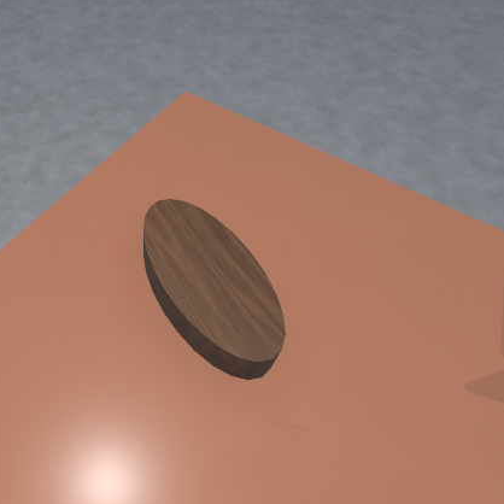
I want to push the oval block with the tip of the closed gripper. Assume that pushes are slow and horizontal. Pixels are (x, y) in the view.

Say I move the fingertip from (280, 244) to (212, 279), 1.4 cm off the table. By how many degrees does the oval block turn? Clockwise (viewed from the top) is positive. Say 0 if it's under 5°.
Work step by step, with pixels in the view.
In the view, it goes mostly left.
The center of mass is at (206, 282).
The push's line passes through the center of mass.
Pushing left, through the center of mass, slides it with almost no turn.
Answer: 0
